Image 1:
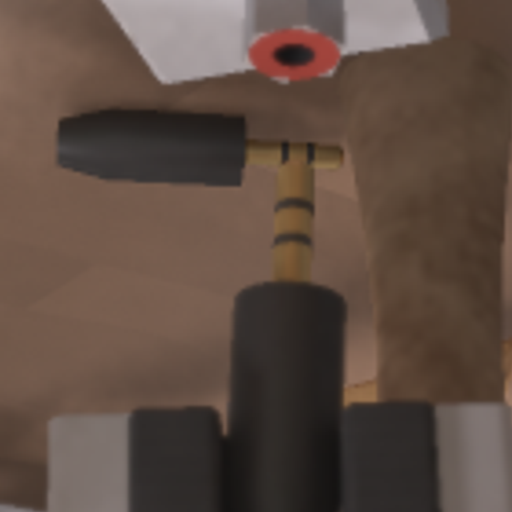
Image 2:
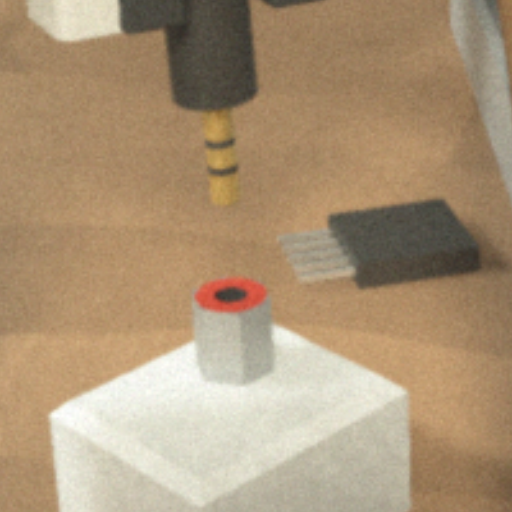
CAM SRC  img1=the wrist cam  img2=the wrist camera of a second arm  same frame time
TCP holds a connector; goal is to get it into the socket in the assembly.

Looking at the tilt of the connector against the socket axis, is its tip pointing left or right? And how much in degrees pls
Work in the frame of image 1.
Right, 2°
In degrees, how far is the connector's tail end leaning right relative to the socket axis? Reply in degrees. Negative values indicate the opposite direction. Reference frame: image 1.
-2
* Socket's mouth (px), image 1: (294, 54)
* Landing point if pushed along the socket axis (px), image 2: (232, 294)
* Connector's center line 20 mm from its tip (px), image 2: (209, 45)
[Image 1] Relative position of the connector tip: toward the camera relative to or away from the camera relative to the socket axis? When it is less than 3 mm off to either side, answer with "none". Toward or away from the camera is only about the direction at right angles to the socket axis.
none
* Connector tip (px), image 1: (296, 166)
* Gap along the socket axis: 12.4 mm
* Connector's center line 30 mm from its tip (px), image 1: (282, 476)
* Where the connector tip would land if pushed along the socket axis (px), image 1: (295, 54)
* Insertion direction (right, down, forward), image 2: [0.05, 0.92, 0.38]
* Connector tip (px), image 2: (226, 202)
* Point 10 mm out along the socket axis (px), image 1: (294, 144)
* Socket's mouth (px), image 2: (230, 295)
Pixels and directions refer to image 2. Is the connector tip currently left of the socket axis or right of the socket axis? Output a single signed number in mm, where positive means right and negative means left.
0.1
